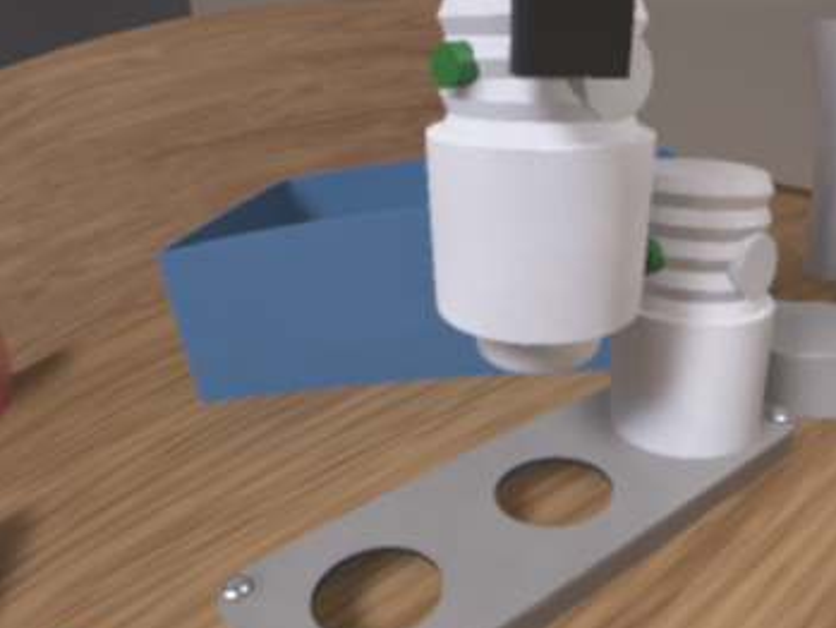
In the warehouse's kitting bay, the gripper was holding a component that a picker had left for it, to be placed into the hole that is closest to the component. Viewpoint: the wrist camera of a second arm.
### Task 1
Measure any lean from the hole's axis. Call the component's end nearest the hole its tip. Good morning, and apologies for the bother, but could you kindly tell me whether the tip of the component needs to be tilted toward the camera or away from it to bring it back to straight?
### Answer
Toward
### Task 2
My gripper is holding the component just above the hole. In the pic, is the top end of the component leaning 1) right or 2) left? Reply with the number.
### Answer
1
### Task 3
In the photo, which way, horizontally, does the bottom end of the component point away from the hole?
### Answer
Left
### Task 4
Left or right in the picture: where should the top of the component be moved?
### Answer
Left
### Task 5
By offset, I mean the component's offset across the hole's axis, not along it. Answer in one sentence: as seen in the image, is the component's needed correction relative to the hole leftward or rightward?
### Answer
Its needed correction is rightward.
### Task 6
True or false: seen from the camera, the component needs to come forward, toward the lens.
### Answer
True
